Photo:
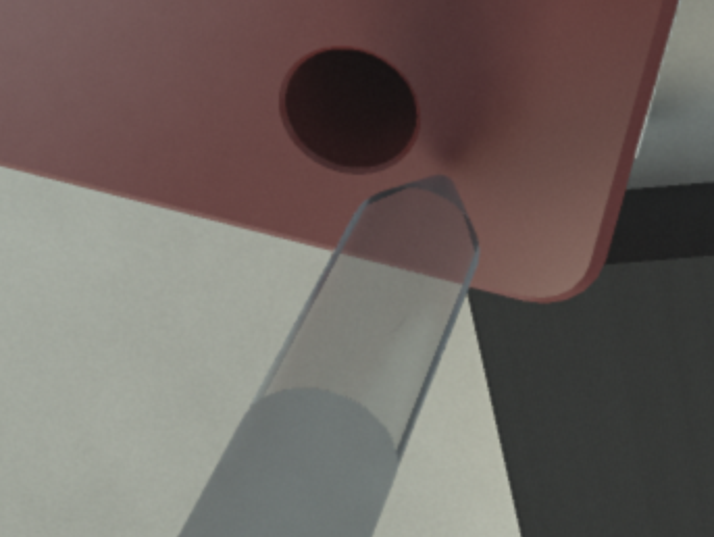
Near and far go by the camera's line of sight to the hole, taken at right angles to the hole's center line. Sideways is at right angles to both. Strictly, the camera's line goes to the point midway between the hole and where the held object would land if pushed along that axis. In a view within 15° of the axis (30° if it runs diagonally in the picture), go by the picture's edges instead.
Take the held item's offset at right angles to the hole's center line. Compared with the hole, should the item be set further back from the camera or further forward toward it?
Further forward
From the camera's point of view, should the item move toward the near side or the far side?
Toward the near side.
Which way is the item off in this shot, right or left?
It's off to the right.
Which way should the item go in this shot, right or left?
It should go left.
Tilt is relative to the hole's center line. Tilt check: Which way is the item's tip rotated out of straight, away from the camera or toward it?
The tip is rotated 3° toward the camera.
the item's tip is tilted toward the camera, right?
yes
